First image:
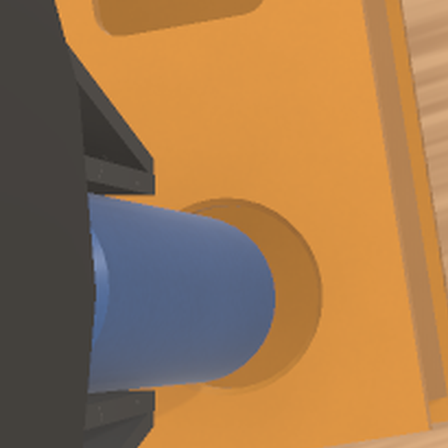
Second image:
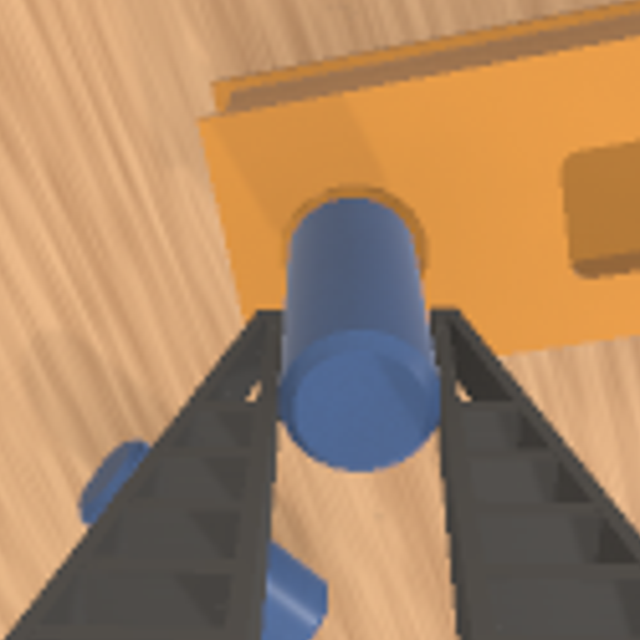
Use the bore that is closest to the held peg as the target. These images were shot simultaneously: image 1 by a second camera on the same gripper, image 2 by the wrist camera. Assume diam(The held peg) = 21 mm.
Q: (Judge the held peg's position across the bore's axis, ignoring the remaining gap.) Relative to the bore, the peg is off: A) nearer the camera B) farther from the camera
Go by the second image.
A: A
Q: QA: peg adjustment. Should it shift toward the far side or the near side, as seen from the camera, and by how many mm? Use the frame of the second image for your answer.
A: Far side, 2.1 mm
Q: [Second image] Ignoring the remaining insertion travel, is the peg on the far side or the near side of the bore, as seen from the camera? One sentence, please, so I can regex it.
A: It is on the near side.
